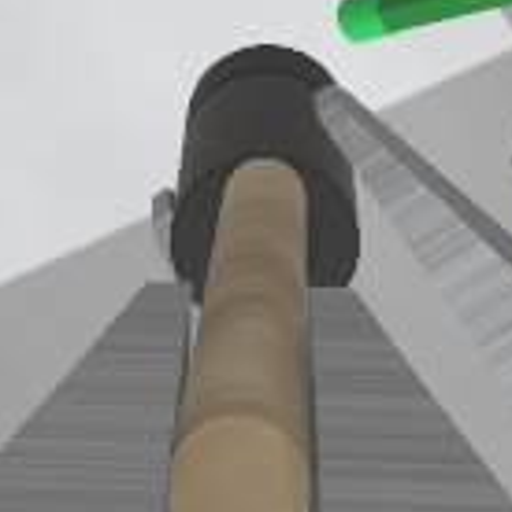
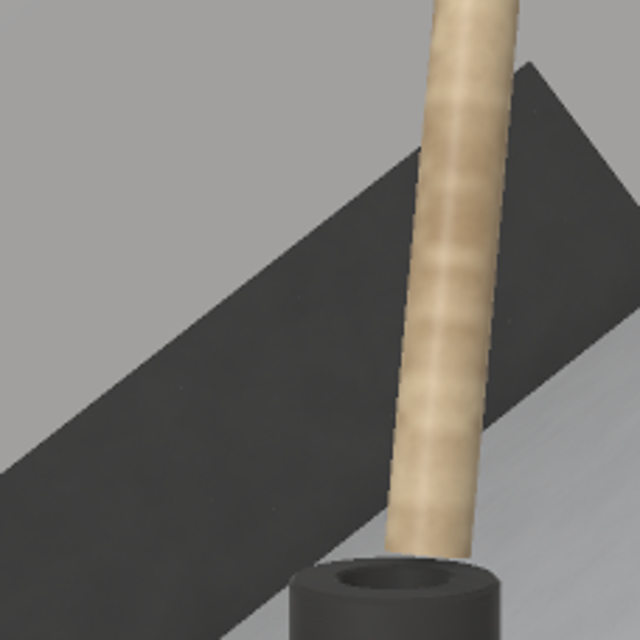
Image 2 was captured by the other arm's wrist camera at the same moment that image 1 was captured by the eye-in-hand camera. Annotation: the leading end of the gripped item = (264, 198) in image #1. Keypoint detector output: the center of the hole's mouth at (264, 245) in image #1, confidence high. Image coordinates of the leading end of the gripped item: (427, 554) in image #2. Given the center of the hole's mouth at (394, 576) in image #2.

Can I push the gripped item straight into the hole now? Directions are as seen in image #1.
No. Tilt the gripped item's tail end 10° away from the camera, pivoting on its leading end. Move the gripped item 4.2 mm away from the camera. Then push it straight in.
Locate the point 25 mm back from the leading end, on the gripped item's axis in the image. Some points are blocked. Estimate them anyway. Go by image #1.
(258, 266)
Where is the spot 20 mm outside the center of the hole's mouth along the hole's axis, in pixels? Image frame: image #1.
(262, 354)
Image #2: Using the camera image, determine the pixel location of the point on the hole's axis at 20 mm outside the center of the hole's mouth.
(394, 290)
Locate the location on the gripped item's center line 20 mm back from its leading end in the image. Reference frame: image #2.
(451, 280)
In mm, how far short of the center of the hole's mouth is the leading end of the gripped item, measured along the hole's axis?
0.9 mm
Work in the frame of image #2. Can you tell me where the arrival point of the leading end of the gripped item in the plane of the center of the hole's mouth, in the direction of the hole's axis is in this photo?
(427, 566)
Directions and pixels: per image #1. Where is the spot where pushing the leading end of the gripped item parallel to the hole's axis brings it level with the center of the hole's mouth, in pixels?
(264, 194)
